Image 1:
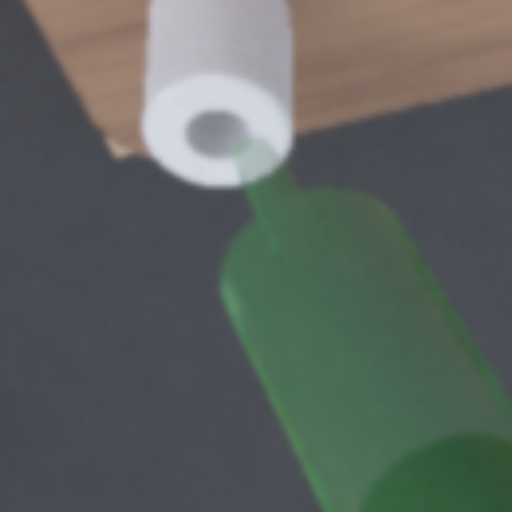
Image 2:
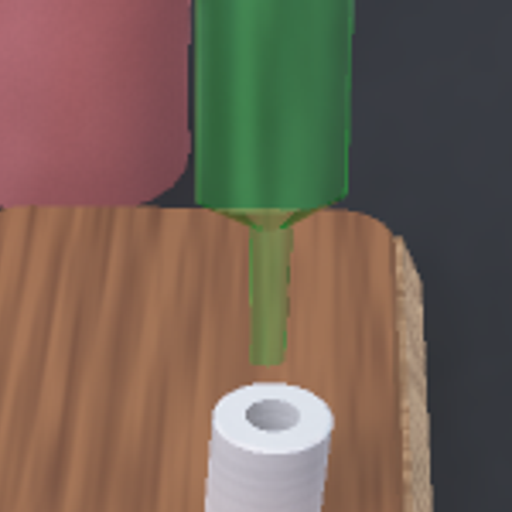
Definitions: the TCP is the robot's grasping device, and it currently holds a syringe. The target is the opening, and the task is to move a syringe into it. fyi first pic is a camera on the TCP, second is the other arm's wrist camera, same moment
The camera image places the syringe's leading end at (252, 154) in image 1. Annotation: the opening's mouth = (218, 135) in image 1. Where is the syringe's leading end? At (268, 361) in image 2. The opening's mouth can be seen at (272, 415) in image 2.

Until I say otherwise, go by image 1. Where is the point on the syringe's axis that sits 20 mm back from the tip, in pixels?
(326, 288)
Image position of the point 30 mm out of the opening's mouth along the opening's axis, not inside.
(212, 399)
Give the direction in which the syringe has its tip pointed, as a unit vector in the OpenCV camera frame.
[-0.44, -0.61, 0.66]
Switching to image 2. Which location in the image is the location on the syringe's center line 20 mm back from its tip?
(271, 171)
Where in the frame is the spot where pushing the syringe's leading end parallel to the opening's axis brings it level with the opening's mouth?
(264, 395)
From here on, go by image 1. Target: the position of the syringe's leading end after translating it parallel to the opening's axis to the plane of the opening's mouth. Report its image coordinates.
(252, 117)
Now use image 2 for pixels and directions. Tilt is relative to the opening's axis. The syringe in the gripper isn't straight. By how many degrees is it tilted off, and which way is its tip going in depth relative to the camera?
18°, tip toward the camera
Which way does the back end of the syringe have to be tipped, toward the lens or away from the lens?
Toward the lens
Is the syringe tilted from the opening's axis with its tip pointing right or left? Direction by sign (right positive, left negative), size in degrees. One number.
5
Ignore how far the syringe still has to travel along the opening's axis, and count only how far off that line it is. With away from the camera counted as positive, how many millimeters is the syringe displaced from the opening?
3.3 mm
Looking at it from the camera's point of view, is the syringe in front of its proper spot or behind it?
behind
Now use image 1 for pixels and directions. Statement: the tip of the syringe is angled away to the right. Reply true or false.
false
